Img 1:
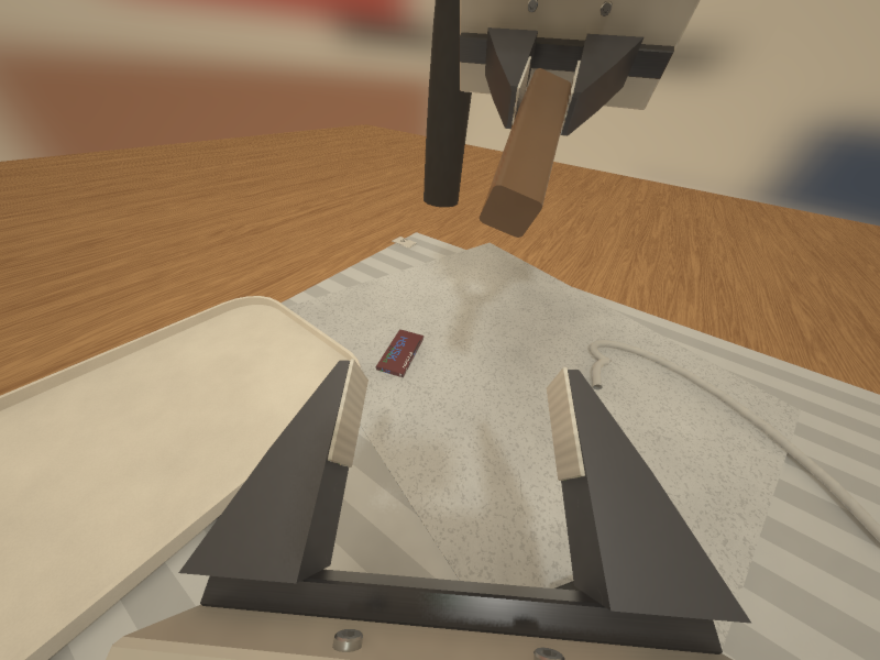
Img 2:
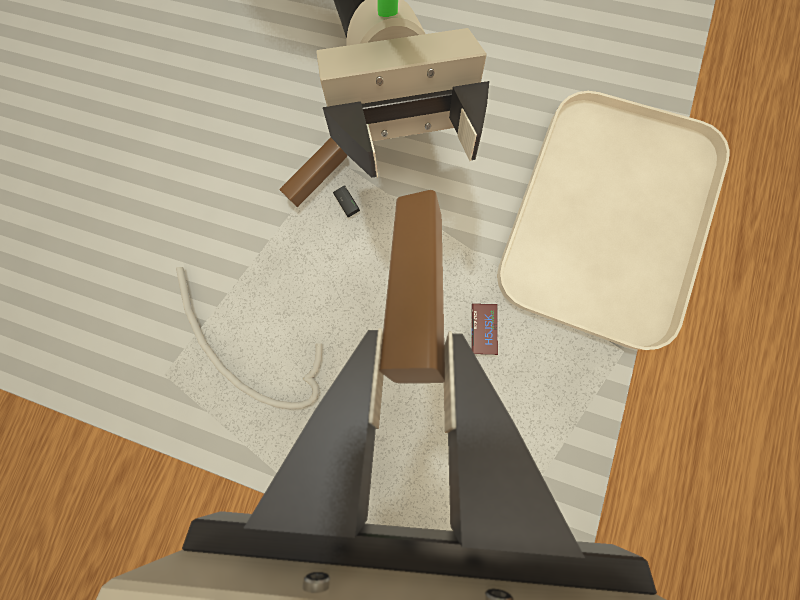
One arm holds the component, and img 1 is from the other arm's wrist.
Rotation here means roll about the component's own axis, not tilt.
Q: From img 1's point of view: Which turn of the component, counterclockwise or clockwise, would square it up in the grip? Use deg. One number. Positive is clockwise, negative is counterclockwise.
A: -16
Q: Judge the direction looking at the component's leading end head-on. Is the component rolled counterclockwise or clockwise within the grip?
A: clockwise
